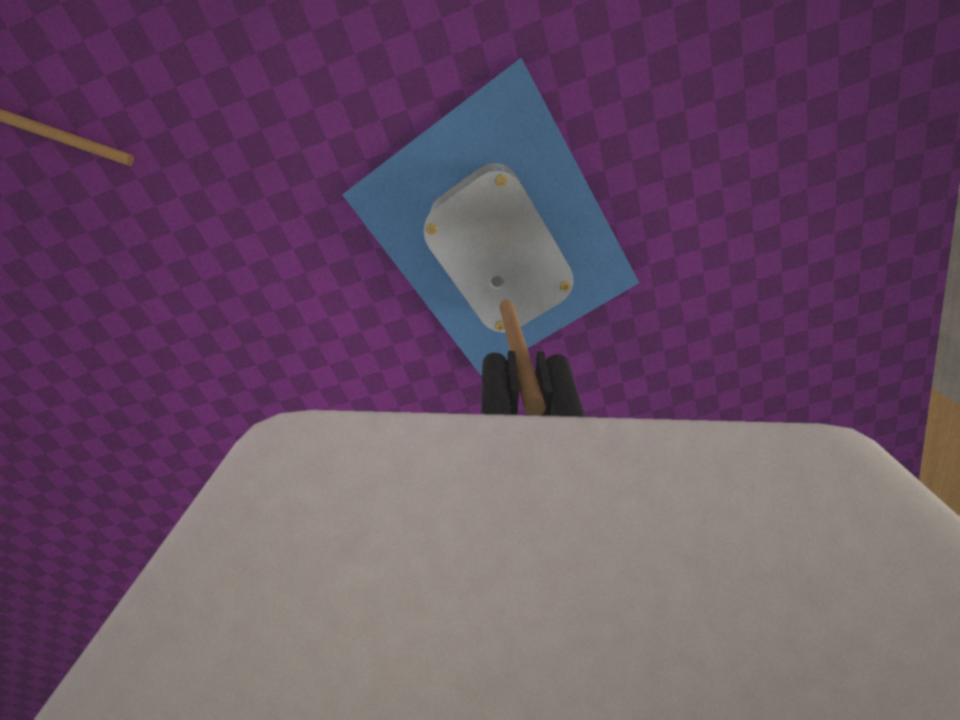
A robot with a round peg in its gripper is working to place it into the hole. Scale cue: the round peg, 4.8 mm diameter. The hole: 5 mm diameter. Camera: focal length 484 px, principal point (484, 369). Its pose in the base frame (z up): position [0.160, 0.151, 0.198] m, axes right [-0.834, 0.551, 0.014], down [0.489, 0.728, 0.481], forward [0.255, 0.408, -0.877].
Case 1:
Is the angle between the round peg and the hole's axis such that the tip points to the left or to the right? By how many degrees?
left, 3 deg

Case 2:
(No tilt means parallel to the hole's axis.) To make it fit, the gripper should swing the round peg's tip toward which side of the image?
Right

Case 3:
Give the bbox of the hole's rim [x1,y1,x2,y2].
[491, 276, 503, 288]

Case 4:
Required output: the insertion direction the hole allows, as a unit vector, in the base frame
[0.00, 0.00, -1.00]

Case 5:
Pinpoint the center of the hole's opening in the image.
(497, 282)

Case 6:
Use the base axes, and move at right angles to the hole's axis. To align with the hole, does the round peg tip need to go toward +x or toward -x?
+x

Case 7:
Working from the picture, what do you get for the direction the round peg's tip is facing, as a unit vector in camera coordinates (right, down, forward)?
[-0.06, -0.46, 0.89]

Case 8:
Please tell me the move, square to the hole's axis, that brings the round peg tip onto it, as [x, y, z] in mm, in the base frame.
[3.8, 2.6, 0.0]

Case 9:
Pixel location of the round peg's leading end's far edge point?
(507, 312)

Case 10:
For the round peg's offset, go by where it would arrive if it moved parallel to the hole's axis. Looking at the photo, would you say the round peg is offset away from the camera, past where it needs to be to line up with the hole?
No

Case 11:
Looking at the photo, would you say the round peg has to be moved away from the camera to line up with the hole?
Yes

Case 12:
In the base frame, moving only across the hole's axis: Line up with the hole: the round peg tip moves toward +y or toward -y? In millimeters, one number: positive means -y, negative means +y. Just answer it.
-2.6

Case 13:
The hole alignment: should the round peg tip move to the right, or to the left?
left

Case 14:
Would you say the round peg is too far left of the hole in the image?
No

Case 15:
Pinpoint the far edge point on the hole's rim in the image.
(497, 288)

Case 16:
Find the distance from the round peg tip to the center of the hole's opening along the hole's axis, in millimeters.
37.9 mm

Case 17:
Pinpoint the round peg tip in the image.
(506, 306)

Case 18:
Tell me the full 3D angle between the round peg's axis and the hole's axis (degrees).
3 deg
